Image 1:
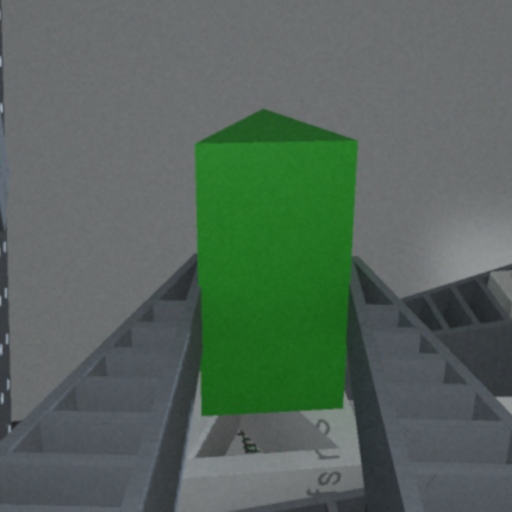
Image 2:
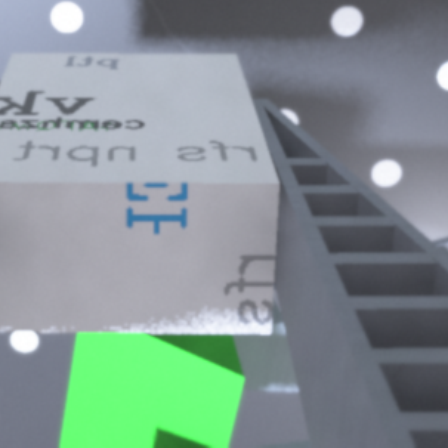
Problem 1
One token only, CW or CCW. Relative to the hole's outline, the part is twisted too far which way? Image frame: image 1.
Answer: CW
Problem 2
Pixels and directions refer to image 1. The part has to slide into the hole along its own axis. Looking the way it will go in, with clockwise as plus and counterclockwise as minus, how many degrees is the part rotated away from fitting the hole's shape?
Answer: +5°
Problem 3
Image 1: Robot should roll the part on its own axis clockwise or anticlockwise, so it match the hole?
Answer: anticlockwise
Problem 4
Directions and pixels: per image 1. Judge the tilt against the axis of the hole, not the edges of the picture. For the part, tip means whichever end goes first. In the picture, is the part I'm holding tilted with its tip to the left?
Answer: No
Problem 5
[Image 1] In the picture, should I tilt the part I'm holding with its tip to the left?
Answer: Yes
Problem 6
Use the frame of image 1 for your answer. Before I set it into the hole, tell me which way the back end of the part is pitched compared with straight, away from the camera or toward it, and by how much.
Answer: Away from the camera by 7°
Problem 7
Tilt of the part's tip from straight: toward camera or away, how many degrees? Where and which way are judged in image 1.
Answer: Toward, 7°
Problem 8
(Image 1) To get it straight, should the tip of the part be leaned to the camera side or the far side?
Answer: Lean it 7° to the far side.
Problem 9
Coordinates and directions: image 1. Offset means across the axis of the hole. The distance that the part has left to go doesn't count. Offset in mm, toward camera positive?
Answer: 3.3 mm
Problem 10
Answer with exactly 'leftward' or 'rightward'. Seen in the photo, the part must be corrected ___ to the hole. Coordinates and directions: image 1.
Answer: leftward
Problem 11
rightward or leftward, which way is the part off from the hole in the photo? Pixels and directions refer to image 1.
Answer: rightward
